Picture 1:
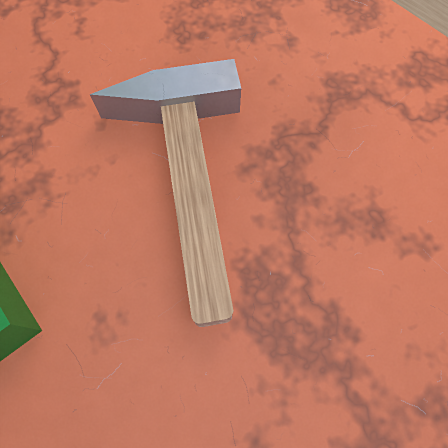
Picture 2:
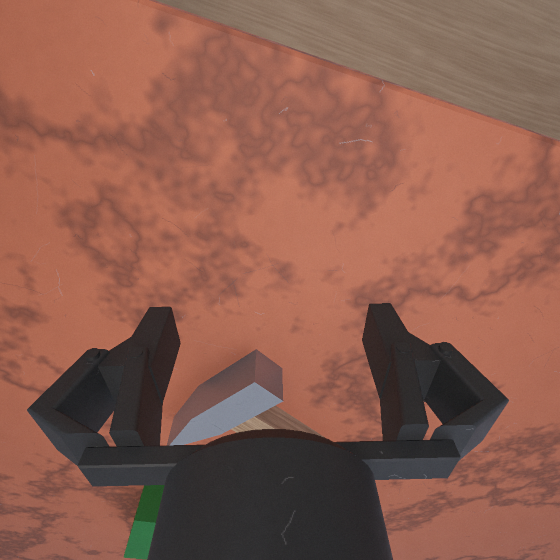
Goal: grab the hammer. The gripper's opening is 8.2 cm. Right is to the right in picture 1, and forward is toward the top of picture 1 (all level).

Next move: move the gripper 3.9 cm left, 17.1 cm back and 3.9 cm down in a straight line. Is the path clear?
Yes
